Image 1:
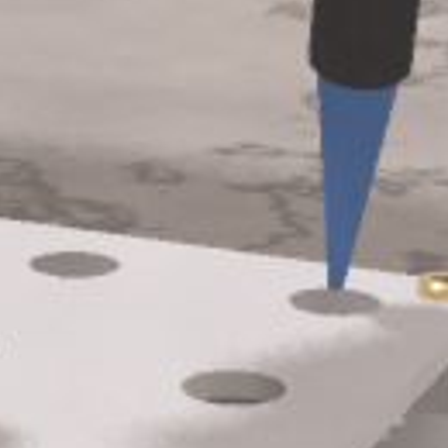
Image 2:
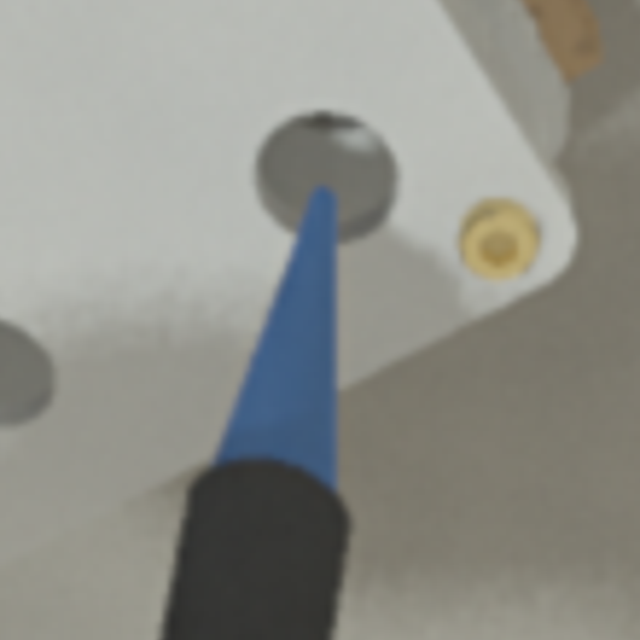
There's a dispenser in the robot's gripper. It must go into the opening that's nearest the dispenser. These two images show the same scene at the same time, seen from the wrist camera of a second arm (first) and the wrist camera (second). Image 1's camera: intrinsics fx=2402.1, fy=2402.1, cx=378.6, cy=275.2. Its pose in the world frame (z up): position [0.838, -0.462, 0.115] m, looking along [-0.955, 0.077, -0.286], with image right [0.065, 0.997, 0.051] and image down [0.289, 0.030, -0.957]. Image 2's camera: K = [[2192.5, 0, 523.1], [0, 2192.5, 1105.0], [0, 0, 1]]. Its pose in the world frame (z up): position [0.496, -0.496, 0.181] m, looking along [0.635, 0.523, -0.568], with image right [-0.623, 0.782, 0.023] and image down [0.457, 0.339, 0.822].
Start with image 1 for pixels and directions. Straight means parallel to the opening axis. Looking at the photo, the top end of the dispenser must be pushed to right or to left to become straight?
left
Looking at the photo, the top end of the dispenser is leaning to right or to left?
right
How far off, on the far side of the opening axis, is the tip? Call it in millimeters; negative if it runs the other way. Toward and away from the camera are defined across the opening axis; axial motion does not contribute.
-0.2
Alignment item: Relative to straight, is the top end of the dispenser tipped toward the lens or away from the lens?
The top end is tipped 14° toward the lens.
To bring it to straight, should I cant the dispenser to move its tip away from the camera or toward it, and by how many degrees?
Tip toward the camera, 14°
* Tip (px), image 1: [335, 286]
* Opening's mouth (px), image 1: [335, 301]
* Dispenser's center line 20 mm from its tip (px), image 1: [352, 130]
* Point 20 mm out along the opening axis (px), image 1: [343, 131]
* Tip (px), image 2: [324, 196]
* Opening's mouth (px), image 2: [326, 180]
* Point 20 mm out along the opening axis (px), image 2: [318, 350]
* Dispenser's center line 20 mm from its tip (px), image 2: [285, 416]
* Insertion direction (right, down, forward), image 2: [-0.02, -0.82, 0.57]
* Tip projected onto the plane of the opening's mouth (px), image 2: [324, 181]
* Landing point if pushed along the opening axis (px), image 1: [334, 302]
